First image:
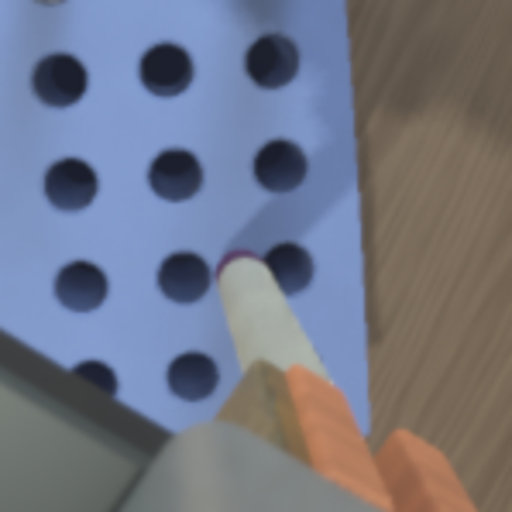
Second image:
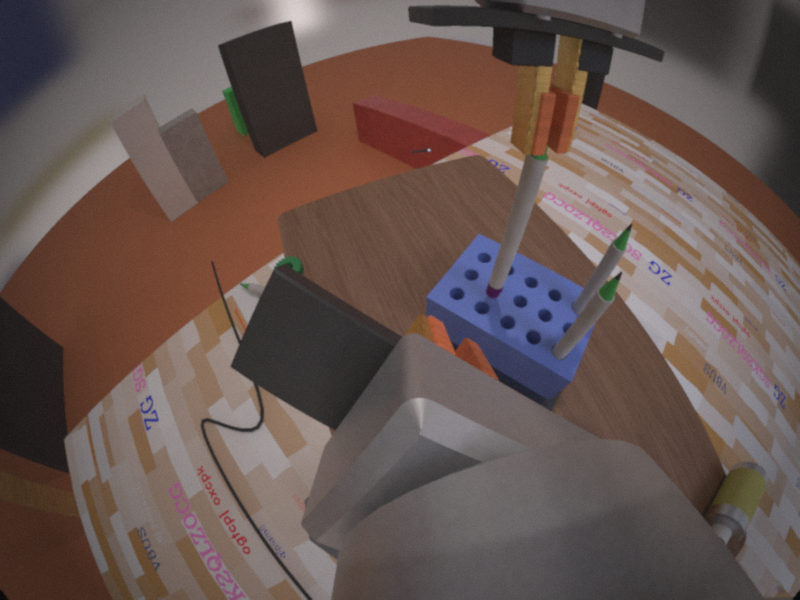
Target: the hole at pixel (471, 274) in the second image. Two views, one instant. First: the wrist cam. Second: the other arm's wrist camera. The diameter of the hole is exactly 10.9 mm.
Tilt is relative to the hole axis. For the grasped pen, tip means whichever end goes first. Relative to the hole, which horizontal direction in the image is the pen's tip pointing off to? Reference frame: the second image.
Left
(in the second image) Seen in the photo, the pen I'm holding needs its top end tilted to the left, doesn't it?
Yes
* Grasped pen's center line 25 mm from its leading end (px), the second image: (500, 271)
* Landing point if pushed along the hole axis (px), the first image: (238, 266)
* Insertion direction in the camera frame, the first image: [-0.01, -0.22, 0.98]
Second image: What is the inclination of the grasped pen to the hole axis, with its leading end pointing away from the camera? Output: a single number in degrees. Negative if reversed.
1.0
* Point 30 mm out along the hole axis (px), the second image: (476, 247)
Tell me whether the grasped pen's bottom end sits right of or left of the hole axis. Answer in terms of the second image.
Right
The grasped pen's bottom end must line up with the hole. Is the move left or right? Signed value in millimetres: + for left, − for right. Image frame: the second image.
18.1
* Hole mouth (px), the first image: (193, 378)
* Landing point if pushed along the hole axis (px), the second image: (490, 298)
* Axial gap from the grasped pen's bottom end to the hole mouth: 7.0 mm
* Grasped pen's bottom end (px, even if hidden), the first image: (240, 273)
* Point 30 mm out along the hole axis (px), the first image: (198, 427)
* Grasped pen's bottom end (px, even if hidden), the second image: (492, 293)
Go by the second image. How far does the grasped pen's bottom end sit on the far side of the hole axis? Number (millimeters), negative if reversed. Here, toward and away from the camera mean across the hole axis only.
-17.6
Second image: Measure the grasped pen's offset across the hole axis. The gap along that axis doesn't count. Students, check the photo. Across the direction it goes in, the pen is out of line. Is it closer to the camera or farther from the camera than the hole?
Closer
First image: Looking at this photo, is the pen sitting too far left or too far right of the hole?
It's sitting too far right.
